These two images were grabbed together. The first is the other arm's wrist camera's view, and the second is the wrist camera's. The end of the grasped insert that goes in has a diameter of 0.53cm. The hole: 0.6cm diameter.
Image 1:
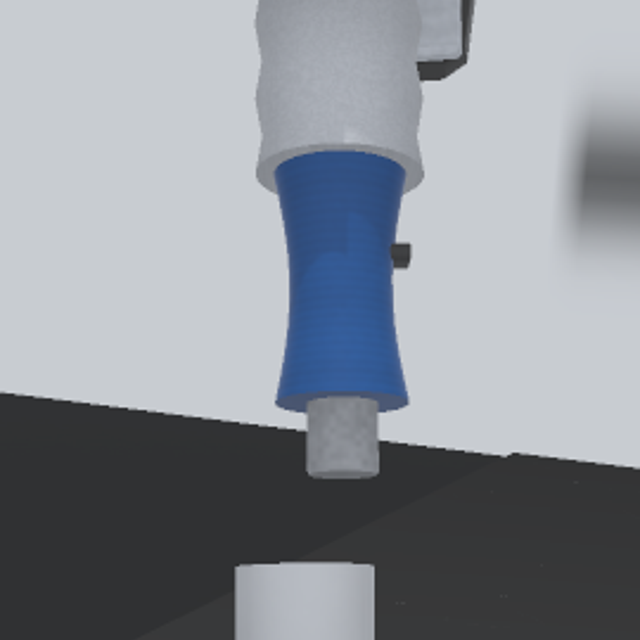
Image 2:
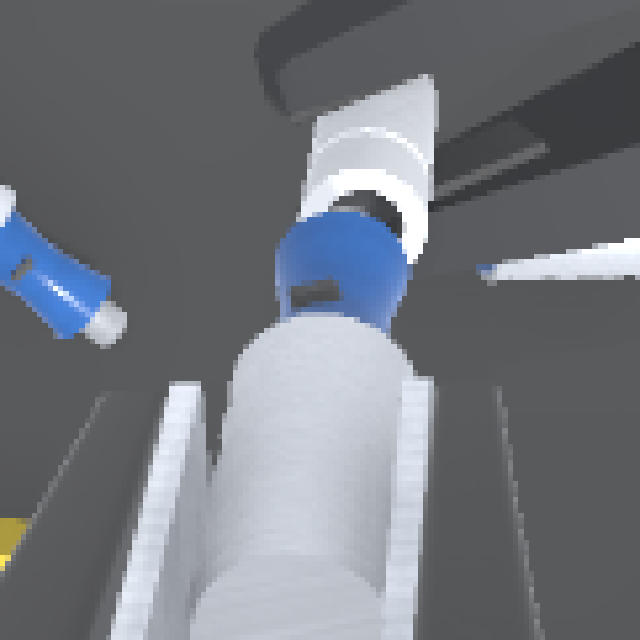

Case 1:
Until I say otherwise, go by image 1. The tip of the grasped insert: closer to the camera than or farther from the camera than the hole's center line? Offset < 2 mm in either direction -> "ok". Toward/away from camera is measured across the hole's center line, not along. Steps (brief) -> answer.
Image 1: tip at (343, 474), hole at (304, 566)
Image 2: tip at (346, 236), hole at (363, 226)
Let g be the gap along the axis, d the offset away from image 1's camera, and s the offset to the right in image 1
s ≈ 2.8 mm
In image 1 it looks 6.7 mm out along the axis: 1.0 g - 0.05 d = 6.7
In image 2 it looks -1.2 mm across the axis (right is positive): -0.94 d - 0.33 s = -1.2
Solving: g = 6.7 mm, d = 0.3 mm
Final answer: ok
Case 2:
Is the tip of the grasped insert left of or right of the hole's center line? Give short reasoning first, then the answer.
Tip at (343, 474), hole at (304, 566)
Gap along the axis ≈ 6.7 mm
Pushed straight in, it lands at (344, 566)
Its miss has a component of 39.1 px right
Scale that way ≈ 13.78 px/mm
Offset = 39.1 / 13.78 = 2.8 mm
Final answer: right
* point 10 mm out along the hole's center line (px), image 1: (303, 430)
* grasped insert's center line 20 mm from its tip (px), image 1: (340, 208)
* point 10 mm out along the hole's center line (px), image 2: (355, 289)
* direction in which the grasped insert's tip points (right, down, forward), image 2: [-0.03, -0.41, 0.91]
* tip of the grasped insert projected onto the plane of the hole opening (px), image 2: (351, 195)
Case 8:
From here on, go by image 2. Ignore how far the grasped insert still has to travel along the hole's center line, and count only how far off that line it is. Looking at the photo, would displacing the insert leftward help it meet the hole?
No
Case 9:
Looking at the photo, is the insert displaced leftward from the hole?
Yes
